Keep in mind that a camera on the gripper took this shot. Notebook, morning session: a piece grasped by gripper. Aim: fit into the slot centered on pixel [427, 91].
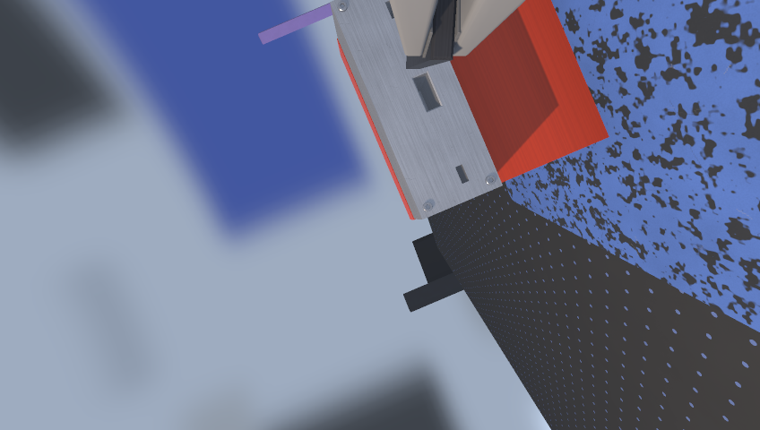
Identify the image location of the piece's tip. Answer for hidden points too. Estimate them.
(413, 49)
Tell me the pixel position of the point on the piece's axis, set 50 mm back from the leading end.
(428, 37)
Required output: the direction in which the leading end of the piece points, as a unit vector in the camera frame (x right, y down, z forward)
[-0.02, -0.34, 0.94]
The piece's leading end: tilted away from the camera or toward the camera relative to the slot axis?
away
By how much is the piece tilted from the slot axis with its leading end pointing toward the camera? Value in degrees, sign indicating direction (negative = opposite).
-19
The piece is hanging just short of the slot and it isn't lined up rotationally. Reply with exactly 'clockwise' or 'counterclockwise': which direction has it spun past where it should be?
clockwise
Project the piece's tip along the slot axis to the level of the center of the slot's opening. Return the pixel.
(409, 64)
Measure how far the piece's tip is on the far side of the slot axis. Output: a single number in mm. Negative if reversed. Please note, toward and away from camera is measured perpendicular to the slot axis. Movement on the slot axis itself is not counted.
11.8
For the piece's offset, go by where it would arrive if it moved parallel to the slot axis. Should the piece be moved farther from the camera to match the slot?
No
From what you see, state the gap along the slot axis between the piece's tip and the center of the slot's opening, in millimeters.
18.6 mm
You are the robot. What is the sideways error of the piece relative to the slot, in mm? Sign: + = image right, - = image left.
-13.8 mm
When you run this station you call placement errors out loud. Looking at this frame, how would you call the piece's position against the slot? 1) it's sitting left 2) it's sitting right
1
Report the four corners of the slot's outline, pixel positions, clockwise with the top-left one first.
(413, 77), (426, 72), (441, 105), (427, 111)
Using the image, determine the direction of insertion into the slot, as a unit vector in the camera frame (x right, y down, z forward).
[0.00, 0.00, 1.00]
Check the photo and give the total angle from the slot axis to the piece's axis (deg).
20°
